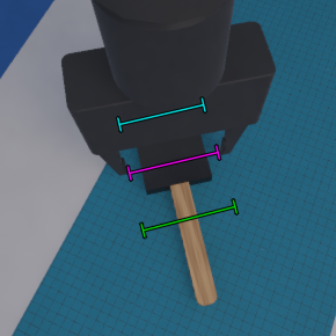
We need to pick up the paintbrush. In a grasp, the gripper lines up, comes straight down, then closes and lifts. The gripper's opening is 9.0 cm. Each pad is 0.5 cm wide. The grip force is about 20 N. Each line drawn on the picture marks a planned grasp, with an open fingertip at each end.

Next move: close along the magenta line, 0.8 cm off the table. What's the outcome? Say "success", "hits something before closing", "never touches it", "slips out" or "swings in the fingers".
success
